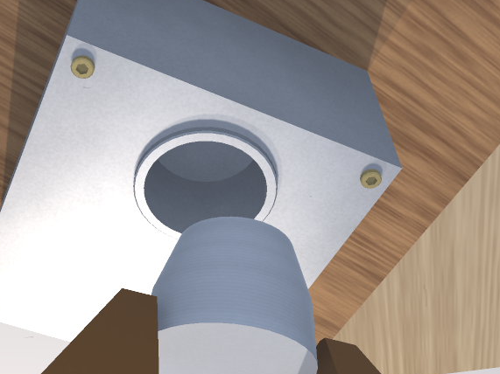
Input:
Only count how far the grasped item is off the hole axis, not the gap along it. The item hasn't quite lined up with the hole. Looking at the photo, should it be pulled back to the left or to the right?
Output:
It should be pulled back to the left.

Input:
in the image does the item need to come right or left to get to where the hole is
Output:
left

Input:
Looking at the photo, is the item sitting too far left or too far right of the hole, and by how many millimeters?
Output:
Too far right, 6 mm

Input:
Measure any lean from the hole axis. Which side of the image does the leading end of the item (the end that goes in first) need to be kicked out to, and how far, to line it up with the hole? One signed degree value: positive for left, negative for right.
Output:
6°

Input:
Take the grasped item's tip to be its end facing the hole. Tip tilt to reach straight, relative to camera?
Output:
15° away from the camera.

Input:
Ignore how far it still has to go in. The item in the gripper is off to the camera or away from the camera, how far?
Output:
To the camera, 14 mm.

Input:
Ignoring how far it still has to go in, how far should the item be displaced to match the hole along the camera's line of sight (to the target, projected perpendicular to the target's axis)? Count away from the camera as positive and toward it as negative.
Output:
+14 mm

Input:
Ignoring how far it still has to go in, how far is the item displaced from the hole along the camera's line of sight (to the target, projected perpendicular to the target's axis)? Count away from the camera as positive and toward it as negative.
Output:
-14 mm
